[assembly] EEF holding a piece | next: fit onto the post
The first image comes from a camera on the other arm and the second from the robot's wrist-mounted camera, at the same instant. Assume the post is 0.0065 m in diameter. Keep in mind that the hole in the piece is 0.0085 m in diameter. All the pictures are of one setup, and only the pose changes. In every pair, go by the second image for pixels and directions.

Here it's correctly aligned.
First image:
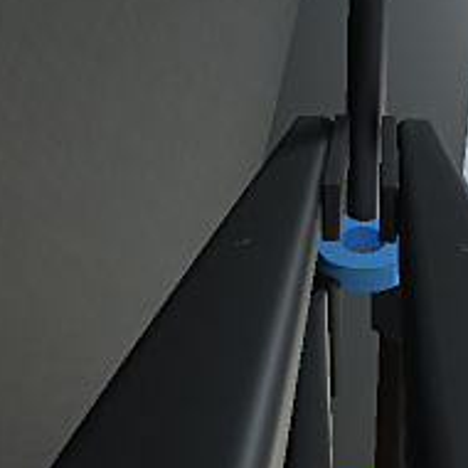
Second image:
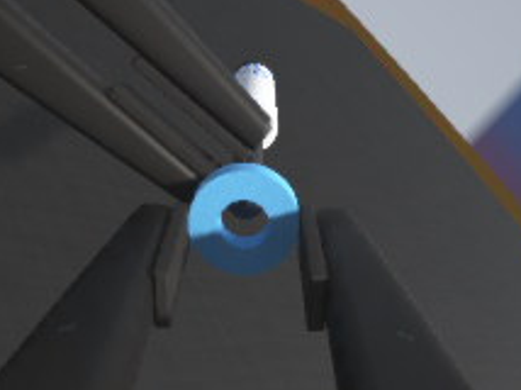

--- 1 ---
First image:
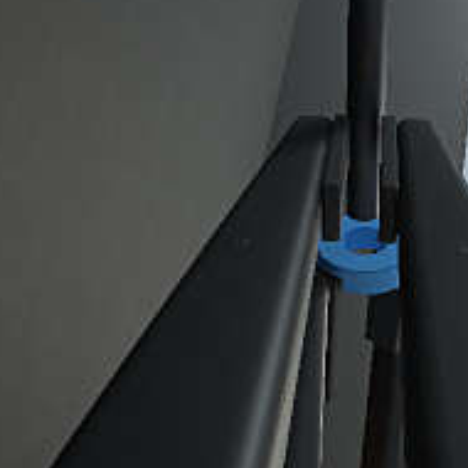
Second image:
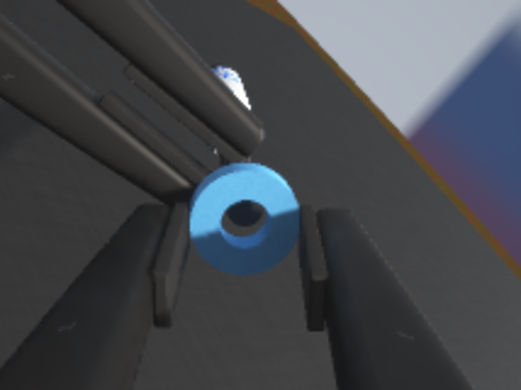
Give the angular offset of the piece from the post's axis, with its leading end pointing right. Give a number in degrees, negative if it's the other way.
-2
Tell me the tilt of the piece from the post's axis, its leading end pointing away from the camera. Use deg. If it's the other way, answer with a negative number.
0
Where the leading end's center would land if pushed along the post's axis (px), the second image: (240, 203)

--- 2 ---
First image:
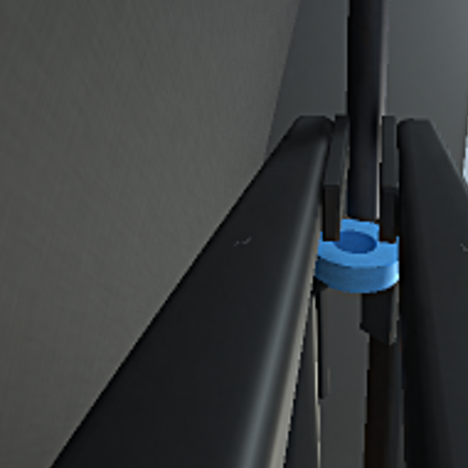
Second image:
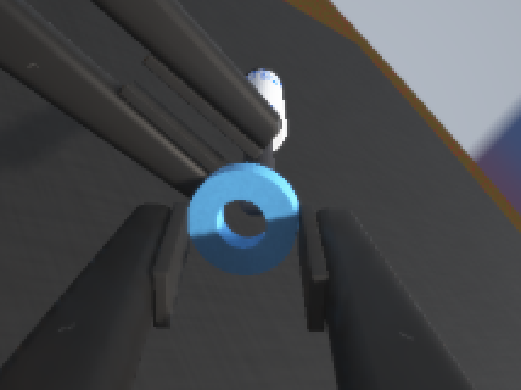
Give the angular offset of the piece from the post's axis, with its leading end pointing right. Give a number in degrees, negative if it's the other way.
+9
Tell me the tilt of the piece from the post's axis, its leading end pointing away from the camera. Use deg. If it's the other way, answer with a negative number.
-1
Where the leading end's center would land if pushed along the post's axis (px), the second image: (247, 203)

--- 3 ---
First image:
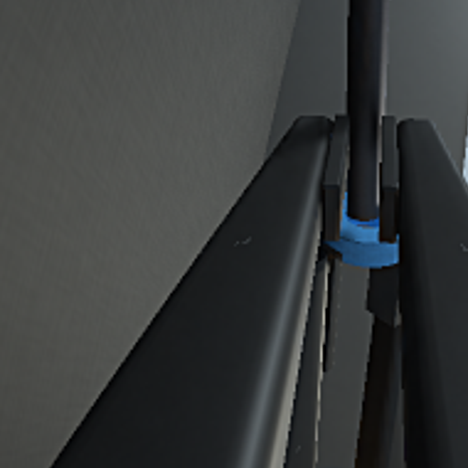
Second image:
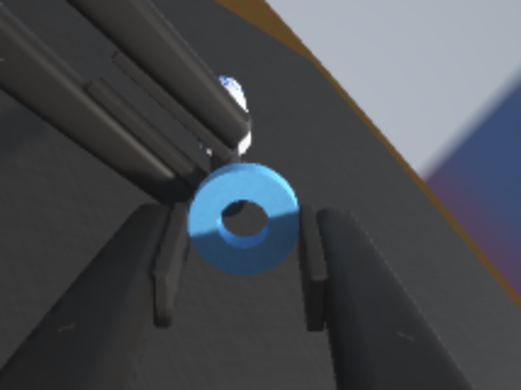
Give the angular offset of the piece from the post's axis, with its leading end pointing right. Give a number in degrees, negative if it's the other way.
+3
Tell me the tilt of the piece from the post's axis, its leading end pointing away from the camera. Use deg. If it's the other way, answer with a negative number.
-2
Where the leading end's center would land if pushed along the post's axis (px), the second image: (243, 208)

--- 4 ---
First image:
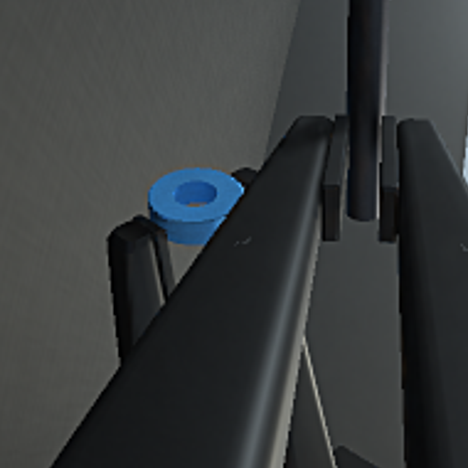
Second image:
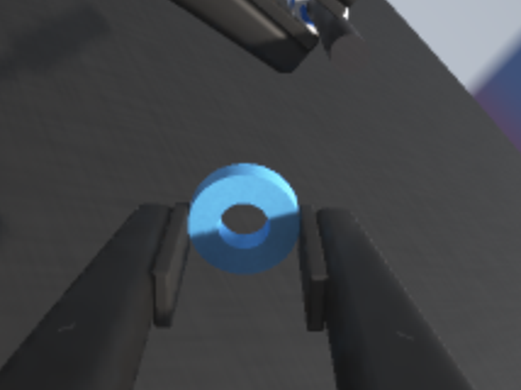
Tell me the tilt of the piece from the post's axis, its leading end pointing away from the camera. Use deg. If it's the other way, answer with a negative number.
-3
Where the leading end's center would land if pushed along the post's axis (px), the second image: (244, 211)
